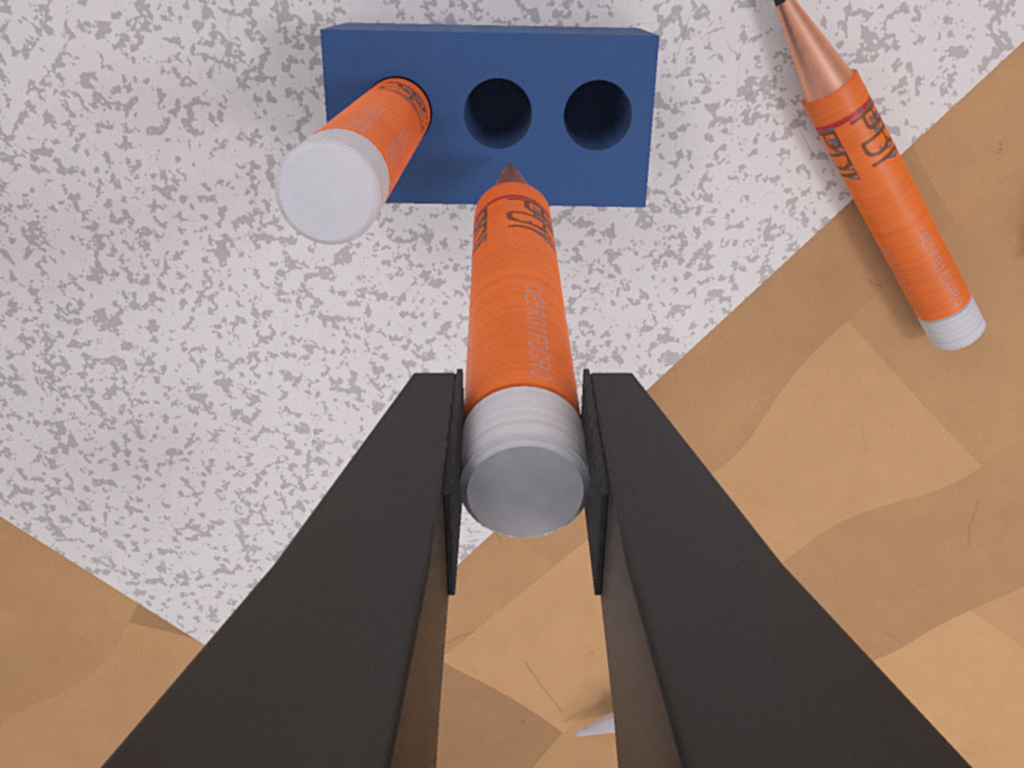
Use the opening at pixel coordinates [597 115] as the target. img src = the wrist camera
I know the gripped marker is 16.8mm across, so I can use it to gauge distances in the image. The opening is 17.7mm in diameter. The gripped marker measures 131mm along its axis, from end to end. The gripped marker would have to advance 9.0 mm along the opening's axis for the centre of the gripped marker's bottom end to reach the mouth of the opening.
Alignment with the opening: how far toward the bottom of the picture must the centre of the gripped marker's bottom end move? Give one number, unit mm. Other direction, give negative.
-11
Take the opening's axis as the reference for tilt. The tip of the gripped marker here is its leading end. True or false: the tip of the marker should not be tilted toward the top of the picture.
True
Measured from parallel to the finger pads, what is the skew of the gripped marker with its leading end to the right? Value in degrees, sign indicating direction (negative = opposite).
-1
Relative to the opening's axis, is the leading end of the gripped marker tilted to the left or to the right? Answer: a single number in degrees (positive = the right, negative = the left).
-1
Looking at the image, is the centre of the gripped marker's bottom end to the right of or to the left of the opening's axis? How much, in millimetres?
left, 23 mm
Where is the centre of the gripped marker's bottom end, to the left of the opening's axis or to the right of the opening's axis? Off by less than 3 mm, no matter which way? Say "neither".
left
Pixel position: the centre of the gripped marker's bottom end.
(509, 165)
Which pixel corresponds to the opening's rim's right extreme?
(632, 115)
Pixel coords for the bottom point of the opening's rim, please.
(596, 150)
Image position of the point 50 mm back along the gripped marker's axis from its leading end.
(513, 243)
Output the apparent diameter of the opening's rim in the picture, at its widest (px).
72 px
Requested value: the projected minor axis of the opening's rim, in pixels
67 px
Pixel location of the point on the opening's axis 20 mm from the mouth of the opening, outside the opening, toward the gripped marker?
(605, 127)
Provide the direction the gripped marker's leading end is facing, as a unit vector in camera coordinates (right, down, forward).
[-0.02, -0.53, 0.85]
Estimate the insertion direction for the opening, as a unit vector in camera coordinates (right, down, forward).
[0.00, -0.42, 0.91]
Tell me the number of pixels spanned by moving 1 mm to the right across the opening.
3.9
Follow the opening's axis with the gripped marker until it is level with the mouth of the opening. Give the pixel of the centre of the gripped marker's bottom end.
(510, 158)
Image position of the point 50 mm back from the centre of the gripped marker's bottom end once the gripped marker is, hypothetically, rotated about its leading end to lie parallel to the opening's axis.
(509, 213)
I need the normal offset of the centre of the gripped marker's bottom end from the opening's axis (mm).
25 mm
